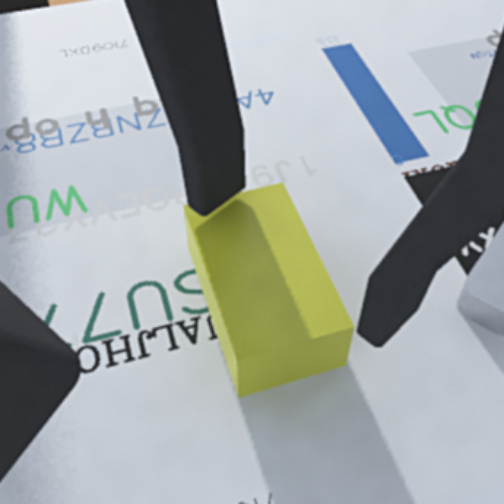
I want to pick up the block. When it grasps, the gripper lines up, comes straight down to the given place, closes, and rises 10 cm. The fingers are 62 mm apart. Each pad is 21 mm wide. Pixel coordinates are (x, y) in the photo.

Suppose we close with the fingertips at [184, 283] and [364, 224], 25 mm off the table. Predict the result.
The fingers miss it, and close on air.
